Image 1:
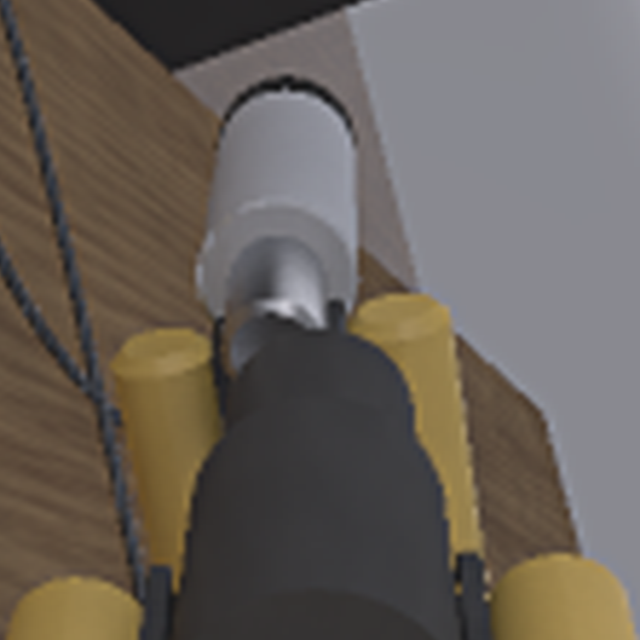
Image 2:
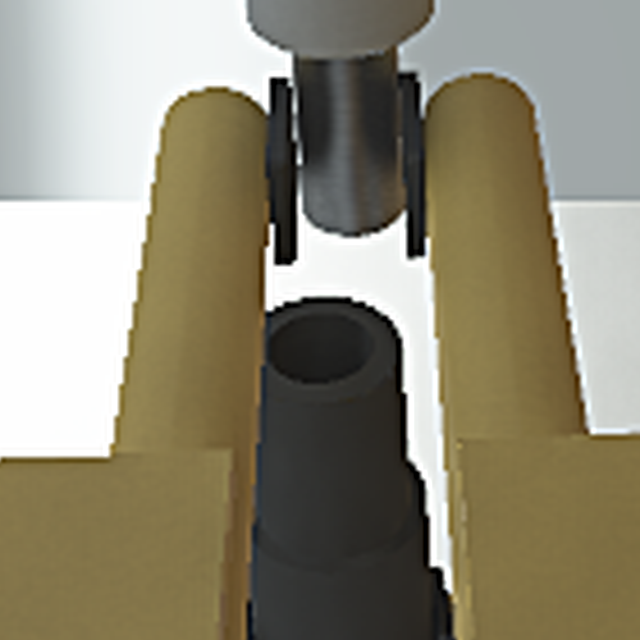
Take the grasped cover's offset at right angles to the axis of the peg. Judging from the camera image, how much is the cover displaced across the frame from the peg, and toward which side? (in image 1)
5 mm toward the right

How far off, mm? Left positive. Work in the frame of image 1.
-5 mm

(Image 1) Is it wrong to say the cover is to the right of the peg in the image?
No
